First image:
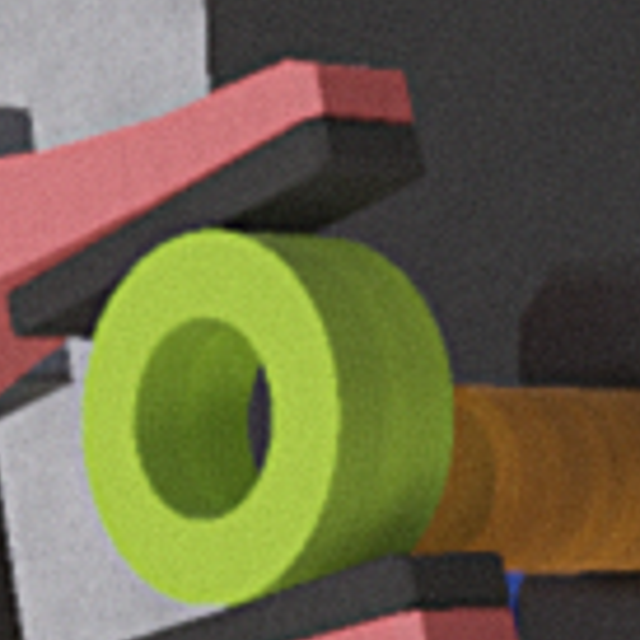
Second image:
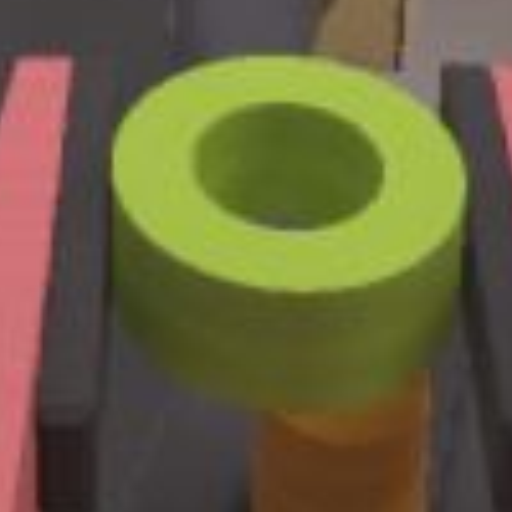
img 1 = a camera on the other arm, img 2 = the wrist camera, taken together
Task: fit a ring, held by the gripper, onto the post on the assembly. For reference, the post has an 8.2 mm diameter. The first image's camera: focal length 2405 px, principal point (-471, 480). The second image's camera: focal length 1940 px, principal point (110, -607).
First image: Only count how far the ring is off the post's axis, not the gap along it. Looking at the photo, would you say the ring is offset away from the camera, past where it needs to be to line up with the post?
Yes
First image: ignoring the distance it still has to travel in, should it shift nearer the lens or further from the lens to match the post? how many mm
nearer the lens, 1.6 mm
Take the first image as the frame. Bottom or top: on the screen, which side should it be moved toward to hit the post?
bottom
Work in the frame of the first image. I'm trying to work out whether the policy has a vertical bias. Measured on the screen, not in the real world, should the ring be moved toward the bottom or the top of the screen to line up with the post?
Bottom
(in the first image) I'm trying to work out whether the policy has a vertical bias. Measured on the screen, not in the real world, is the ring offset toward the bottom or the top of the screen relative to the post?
Top
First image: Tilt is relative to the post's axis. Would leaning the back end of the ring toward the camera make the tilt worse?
Yes
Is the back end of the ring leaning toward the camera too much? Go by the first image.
Yes
